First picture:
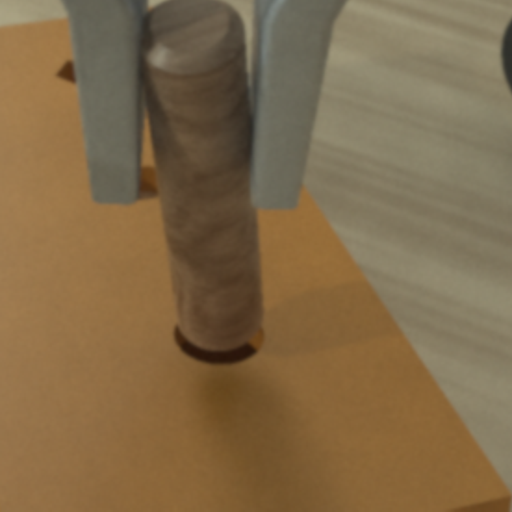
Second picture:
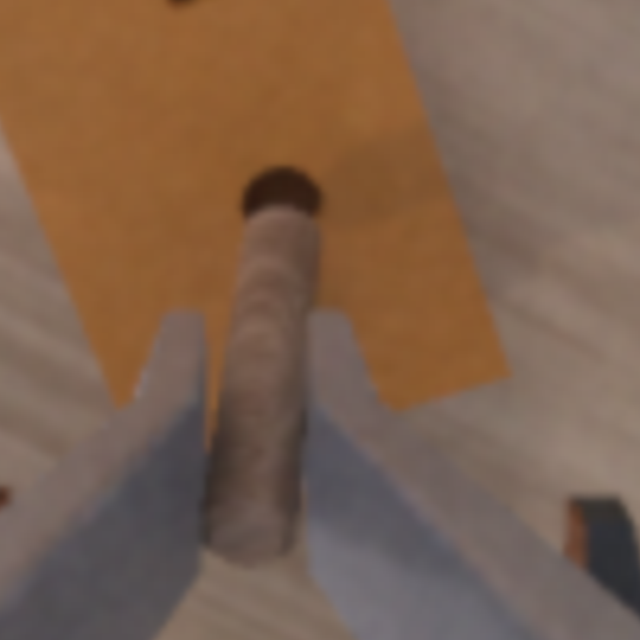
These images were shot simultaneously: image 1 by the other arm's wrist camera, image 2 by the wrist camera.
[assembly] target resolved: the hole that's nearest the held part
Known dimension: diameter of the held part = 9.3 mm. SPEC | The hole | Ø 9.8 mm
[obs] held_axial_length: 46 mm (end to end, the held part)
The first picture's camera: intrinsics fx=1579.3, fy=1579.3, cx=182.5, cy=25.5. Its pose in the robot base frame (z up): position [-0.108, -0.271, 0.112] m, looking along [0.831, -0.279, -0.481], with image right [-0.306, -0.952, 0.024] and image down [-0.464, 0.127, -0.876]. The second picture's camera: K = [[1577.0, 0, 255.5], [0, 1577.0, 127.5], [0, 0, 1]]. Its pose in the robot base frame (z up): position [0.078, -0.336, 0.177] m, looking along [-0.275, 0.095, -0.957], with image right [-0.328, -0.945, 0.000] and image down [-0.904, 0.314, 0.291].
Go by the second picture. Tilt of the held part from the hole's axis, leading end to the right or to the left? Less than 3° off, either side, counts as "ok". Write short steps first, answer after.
Leading end at (283, 232)
30 mm back along its center line: (261, 419)
If it were straight, that would be at (288, 340)
The difference has a component of 31.6 px to the left
At about 10.03 px/mm, that's 31.6 / 10.03 = 3.2 mm
Its back end leans asin(3.2 / 30) = 6° that way, so its leading end points to the right
Answer: right
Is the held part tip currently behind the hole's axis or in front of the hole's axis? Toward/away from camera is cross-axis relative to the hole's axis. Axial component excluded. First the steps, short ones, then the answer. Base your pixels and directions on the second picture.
The second picture: leading end at (283, 232), hole at (282, 205)
The first picture: leading end at (220, 318), hole at (219, 334)
Let g be the gap along the axis, d the offset away from the second picture's camera, and s the offset to the right in the second picture
s ≈ -0.1 mm
In the second picture it looks 3.1 mm out along the axis: 0.34 g + 0.94 d = 3.1
In the first picture it looks 1.6 mm out along the axis: 0.77 g - 0.64 d + 0.05 s = 1.6
Solving: g = 3.7 mm, d = 2.0 mm
Answer: behind
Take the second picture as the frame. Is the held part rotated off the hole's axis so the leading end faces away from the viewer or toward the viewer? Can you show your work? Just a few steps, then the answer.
If it were straight, the held part would be seen about 21° from end-on
It's seen about 39° from end-on
Its back end leans 39 - 21 = 18° away from the viewer, so its leading end points toward the viewer
Answer: toward
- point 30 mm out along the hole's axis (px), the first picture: (229, 97)
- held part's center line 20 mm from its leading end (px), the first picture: (208, 206)
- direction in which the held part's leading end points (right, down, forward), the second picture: [0.09, -0.58, 0.81]
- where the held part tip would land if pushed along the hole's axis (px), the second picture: (282, 221)
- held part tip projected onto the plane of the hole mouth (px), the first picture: (219, 346)
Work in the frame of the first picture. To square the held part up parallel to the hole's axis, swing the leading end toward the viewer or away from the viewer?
toward
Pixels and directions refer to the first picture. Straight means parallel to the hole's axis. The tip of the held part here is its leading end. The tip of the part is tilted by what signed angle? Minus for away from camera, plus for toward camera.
-19°
